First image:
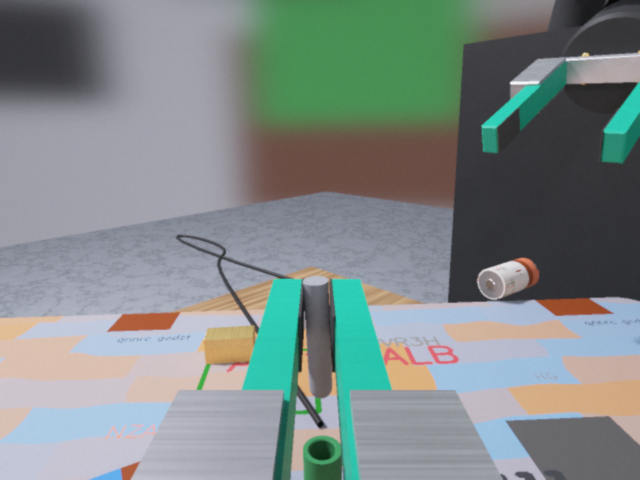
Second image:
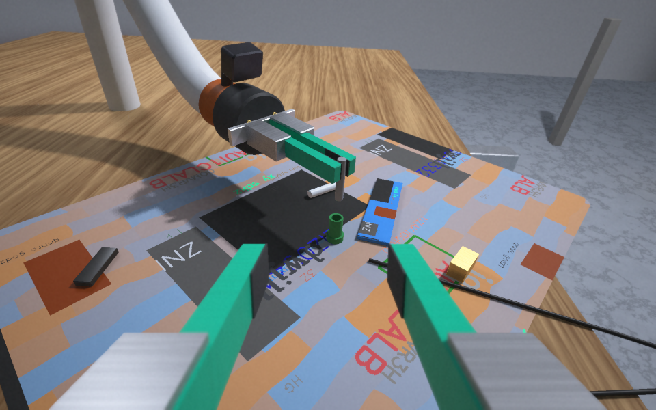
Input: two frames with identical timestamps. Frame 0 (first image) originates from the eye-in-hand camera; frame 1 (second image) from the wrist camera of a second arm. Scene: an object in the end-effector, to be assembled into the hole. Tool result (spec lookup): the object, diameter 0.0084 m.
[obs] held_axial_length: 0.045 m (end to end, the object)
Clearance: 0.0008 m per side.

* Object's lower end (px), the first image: (321, 396)
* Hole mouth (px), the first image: (322, 449)
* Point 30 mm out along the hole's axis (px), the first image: (321, 377)
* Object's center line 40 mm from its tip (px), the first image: (316, 294)
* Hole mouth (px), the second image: (336, 217)
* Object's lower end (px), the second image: (338, 200)
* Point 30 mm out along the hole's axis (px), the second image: (338, 192)
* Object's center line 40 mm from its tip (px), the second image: (341, 163)
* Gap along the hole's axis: 21.6 mm
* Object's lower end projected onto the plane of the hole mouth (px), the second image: (337, 218)
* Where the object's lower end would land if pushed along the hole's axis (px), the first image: (322, 446)
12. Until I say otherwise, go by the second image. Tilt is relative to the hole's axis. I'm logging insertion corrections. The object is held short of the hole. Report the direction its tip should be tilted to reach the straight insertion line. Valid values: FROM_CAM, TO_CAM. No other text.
FROM_CAM
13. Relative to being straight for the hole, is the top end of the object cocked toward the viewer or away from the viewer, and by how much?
Away from the viewer, 2°
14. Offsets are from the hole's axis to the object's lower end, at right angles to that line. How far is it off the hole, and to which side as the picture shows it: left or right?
1.1 mm to the right
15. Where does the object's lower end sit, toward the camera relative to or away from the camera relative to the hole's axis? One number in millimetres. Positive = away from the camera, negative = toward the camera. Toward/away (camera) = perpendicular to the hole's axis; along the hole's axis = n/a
-0.9
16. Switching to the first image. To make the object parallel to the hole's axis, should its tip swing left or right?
Left
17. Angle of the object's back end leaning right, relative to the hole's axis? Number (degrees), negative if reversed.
-2
